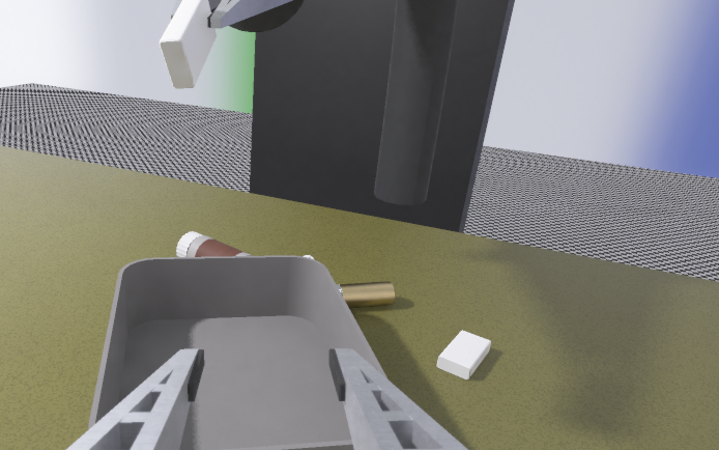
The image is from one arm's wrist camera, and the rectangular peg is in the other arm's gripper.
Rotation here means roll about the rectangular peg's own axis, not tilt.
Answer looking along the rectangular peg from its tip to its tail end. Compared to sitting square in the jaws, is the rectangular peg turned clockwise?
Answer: no
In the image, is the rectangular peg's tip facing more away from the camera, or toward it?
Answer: toward
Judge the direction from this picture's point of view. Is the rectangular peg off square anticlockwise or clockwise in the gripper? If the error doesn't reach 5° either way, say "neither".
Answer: anticlockwise
